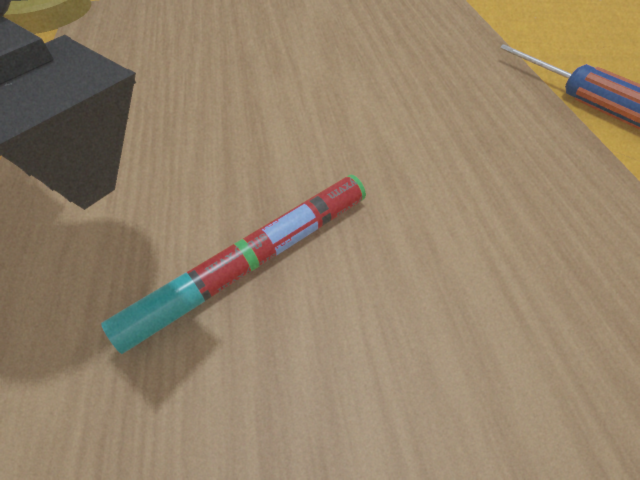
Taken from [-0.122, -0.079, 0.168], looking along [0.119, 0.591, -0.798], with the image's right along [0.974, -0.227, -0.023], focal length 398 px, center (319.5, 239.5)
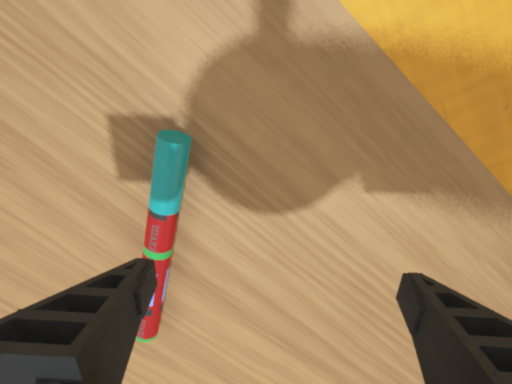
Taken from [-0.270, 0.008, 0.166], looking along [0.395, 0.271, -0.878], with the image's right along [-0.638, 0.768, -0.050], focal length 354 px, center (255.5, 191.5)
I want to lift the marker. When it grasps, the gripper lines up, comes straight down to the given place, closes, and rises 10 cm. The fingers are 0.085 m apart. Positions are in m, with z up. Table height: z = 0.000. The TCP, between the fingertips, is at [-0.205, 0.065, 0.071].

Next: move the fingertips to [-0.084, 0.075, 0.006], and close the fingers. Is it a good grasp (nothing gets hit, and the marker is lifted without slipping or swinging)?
Yes.

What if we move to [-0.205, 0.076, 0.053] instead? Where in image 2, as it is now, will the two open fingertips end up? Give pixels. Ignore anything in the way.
[191, 255] and [402, 266]

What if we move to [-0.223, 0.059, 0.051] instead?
[181, 202] and [408, 212]

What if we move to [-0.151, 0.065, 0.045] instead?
[113, 299] and [290, 309]

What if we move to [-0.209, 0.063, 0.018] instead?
[190, 190] and [369, 199]

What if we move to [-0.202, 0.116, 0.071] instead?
[258, 342] and [476, 355]

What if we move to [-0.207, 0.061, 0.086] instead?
[133, 293] and [408, 308]

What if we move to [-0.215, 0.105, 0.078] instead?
[258, 325] and [501, 340]
